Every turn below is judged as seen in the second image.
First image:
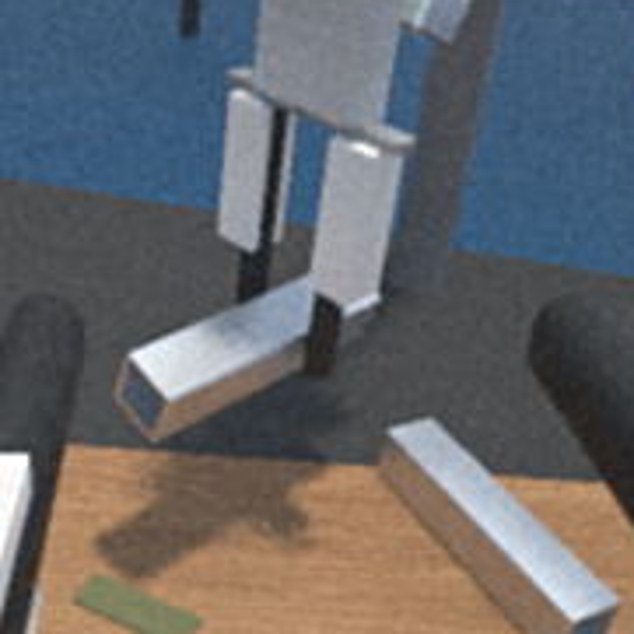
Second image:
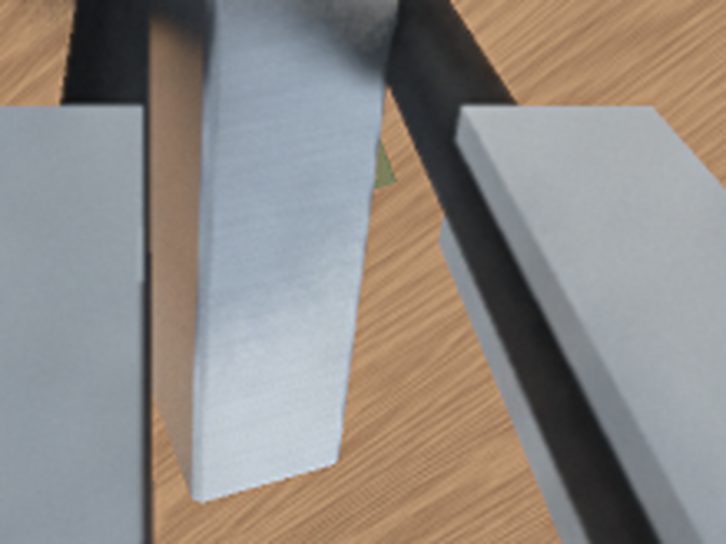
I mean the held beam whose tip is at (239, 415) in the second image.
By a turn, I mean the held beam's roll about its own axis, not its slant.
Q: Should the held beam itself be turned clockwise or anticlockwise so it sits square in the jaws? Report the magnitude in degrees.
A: clockwise, 17°
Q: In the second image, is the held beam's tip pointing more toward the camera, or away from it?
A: away
